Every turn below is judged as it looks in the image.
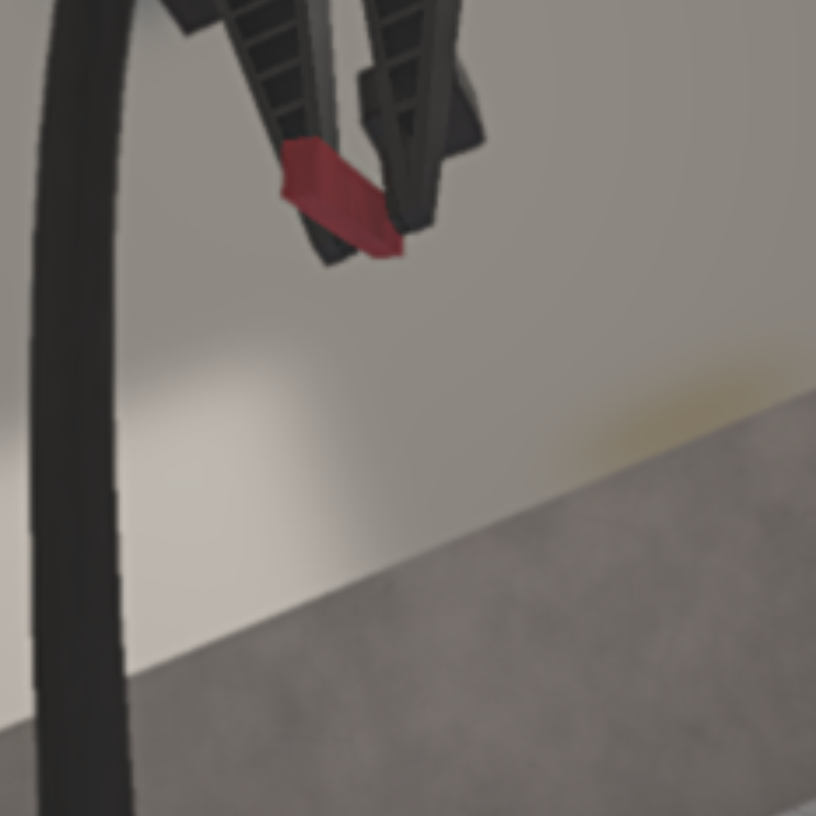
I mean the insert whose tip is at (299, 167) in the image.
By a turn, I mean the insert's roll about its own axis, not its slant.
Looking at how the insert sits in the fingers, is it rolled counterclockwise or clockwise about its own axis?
clockwise

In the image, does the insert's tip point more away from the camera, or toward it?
toward
